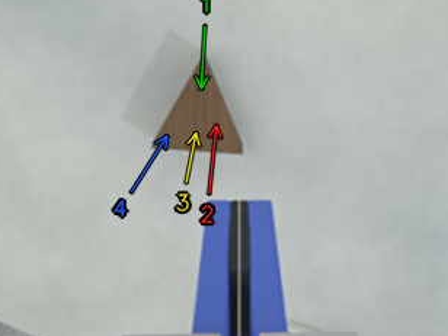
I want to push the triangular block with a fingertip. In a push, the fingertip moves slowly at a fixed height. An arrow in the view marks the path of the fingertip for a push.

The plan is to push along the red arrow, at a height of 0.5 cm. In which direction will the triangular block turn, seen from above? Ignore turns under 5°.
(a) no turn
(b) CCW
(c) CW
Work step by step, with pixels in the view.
The push goes from (209, 193) to (216, 125).
In the view, it goes mostly up.
The center of mass is at (199, 117).
The push's line passes right of the center of mass.
Pushing up, right of the center of mass, turns it counterclockwise.
Answer: b
